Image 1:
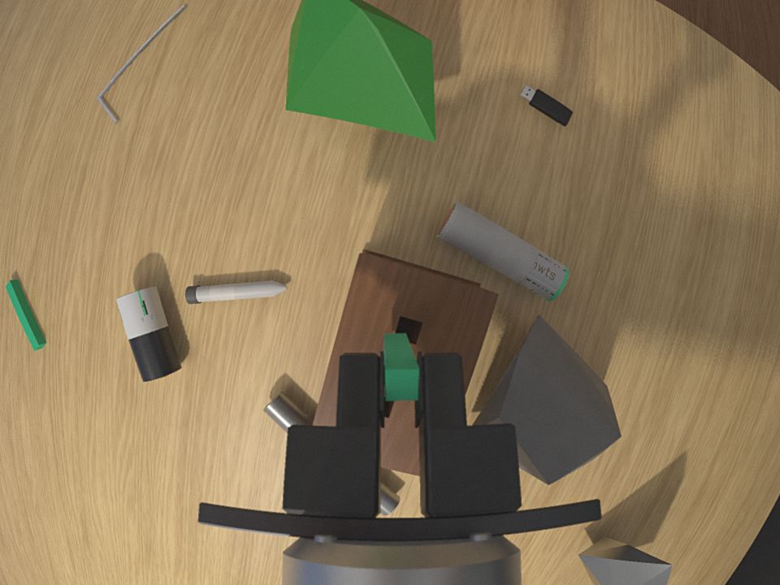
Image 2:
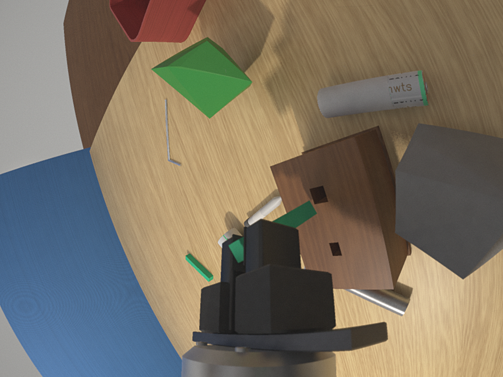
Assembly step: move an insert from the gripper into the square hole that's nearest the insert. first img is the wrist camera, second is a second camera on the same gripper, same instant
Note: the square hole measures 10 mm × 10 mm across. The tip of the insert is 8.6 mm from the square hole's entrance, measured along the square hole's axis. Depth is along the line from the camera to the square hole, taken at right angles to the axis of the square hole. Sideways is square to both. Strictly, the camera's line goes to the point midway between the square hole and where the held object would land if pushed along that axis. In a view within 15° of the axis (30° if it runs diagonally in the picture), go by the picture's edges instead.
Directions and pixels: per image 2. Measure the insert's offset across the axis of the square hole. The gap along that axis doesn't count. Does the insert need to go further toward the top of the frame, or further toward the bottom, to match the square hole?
Further toward the top

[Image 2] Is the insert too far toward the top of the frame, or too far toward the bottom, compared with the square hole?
Too far toward the bottom

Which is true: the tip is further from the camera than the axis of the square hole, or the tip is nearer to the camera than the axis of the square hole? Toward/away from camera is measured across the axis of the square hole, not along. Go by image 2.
further

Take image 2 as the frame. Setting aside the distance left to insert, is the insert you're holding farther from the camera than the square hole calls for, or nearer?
Farther

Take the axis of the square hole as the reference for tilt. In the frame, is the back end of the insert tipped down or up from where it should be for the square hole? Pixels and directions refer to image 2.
up

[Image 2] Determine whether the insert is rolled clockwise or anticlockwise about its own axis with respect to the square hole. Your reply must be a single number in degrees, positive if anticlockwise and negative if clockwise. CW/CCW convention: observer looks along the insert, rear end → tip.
16.2
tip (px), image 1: [394, 344]
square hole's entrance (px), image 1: [408, 330]
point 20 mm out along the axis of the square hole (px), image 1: [410, 340]
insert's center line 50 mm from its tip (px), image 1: [400, 378]
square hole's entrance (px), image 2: [318, 195]
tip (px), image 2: [308, 209]
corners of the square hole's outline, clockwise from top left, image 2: [309, 188], [323, 185], [328, 201], [314, 204]
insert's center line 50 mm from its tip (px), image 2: [249, 245]
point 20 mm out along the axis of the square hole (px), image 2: [301, 206]
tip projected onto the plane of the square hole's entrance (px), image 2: [315, 204]
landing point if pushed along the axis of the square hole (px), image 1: [394, 339]

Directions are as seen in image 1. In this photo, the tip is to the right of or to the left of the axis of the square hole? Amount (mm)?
left, 5.7 mm

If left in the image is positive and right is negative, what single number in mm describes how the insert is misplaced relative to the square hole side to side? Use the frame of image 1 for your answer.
+5.7 mm
